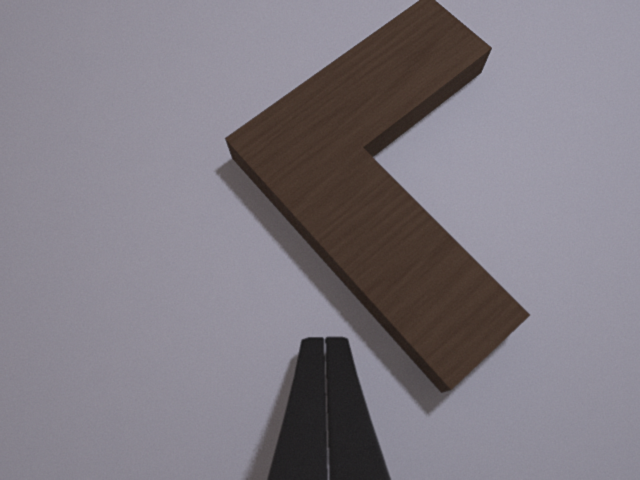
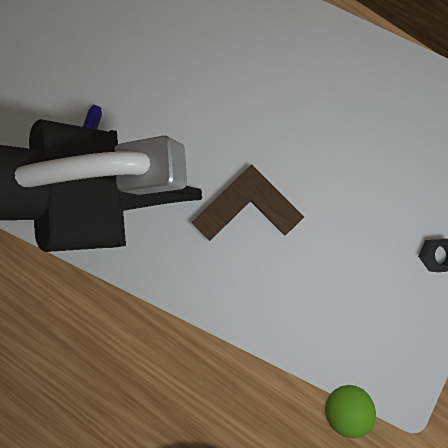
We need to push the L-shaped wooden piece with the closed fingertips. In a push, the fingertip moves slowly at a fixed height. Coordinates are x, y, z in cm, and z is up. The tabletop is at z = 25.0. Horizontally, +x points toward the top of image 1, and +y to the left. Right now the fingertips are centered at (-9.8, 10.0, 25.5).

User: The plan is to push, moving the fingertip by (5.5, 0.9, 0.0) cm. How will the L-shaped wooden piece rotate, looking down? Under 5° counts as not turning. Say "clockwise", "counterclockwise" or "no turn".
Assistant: clockwise
